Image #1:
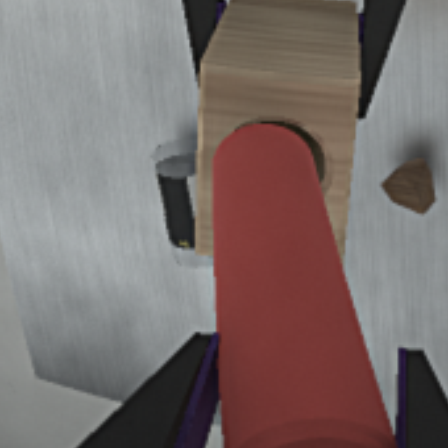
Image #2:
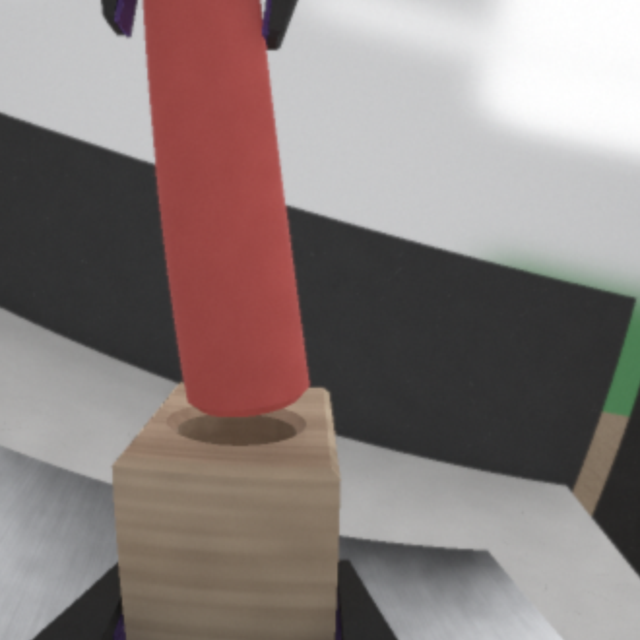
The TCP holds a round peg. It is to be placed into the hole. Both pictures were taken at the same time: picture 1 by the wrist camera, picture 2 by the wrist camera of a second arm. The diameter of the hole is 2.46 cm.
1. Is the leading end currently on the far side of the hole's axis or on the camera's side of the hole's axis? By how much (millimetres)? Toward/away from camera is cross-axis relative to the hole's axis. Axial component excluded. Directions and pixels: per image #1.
camera's side, 3.2 mm
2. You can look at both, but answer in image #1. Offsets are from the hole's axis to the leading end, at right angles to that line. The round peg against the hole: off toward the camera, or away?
toward the camera
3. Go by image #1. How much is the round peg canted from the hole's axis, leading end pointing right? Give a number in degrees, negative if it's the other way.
-8
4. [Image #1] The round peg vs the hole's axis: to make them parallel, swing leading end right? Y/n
yes
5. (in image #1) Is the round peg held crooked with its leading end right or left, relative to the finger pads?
left
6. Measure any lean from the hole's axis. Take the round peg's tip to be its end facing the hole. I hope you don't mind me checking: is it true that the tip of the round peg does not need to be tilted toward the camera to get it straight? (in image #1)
No
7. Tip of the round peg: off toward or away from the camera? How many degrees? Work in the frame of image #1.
Away, 2°
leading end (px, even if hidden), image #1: (262, 165)
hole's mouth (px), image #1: (275, 167)
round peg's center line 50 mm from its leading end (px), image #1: (279, 282)
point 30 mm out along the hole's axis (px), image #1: (266, 230)
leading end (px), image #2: (249, 400)
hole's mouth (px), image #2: (236, 422)
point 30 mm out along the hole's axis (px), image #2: (237, 280)
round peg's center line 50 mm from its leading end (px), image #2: (216, 151)
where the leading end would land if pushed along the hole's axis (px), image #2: (249, 428)
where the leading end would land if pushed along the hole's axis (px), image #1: (264, 154)
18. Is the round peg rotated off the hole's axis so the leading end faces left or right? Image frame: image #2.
right
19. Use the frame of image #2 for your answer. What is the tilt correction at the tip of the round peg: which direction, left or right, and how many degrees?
Left, 8°
